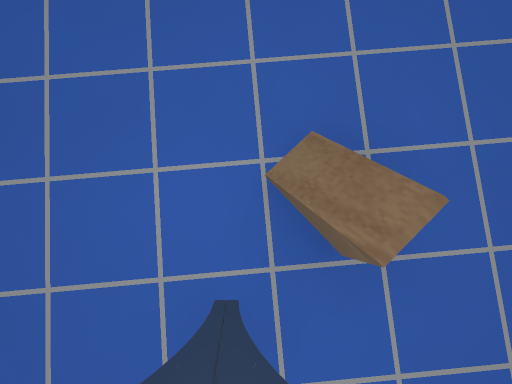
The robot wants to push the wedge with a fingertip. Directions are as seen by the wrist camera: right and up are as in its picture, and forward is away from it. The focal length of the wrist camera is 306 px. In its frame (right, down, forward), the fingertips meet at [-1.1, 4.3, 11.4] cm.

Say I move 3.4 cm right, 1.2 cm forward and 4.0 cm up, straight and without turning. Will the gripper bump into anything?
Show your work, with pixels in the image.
Path of the gripper's tip: [226, 306] to [311, 198]
Height above the table: 1.5 cm to 0.9 cm
After 4.3 cm, a finger hits the wedge at [307, 211].
Answer: Yes
